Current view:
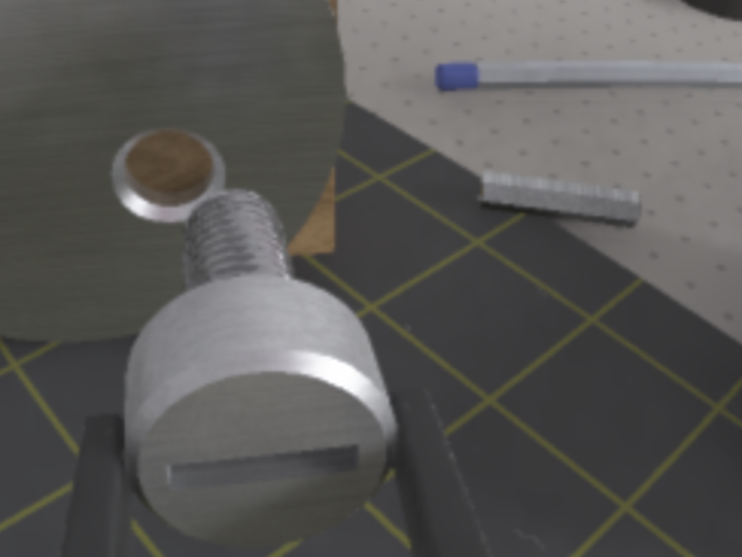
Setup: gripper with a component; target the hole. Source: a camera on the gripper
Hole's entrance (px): (168, 176)
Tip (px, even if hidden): (232, 231)
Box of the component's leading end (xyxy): [186, 190, 278, 270]
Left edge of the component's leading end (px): (186, 232)
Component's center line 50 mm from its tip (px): (262, 458)
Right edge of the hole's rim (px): (214, 176)
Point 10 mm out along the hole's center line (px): (167, 209)
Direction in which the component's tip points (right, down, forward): [-0.16, -0.54, 0.83]
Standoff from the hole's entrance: 25.2 mm
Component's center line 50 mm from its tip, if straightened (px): (251, 501)
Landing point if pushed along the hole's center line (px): (227, 145)
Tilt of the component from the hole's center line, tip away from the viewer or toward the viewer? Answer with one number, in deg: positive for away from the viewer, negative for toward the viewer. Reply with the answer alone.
9
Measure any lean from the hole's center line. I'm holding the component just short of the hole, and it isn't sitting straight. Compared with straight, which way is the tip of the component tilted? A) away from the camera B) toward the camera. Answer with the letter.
A
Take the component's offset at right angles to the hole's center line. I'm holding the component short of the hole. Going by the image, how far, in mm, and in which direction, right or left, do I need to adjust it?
10.9 mm, left
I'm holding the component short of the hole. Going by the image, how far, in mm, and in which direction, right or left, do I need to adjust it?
10.9 mm, left
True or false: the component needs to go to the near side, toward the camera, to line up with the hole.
False
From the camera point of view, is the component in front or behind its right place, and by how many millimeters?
In front, 6.8 mm
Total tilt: 9°
